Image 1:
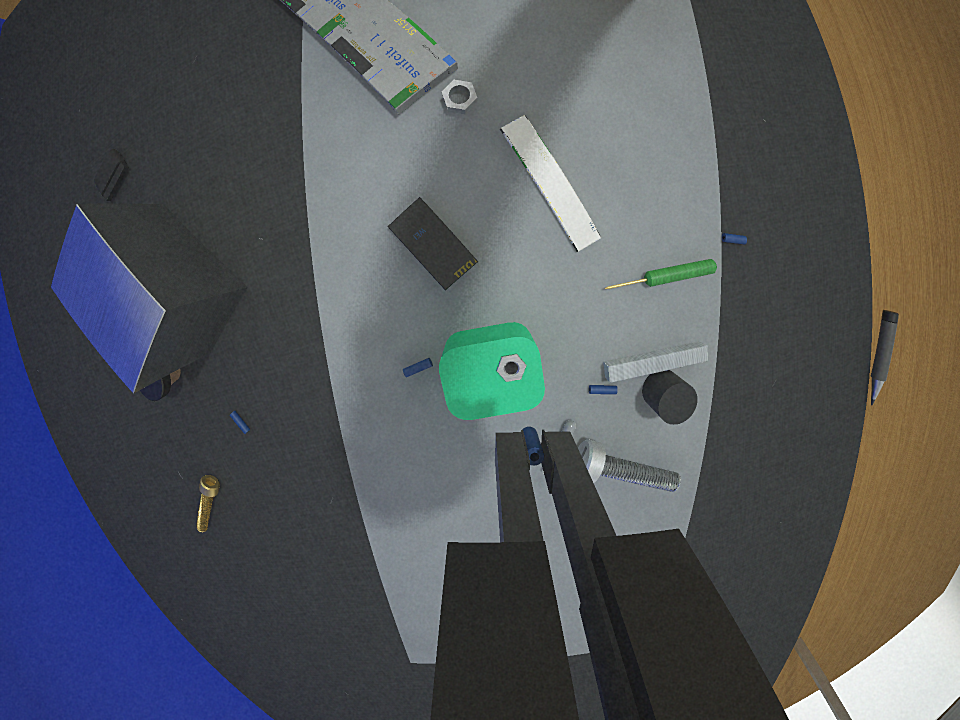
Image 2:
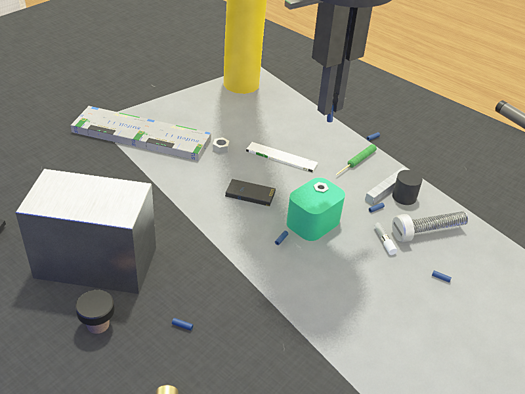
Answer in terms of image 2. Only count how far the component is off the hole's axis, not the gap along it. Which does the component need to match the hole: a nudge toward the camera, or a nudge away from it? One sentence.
It needs a nudge toward the camera.
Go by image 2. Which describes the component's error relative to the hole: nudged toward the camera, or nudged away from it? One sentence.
It's nudged away from the camera.
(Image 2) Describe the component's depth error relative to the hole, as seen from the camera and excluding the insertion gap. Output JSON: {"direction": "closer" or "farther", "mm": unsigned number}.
{"direction": "farther", "mm": 2.1}
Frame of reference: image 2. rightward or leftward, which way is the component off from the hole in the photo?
leftward
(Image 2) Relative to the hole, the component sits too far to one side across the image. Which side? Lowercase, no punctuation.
left
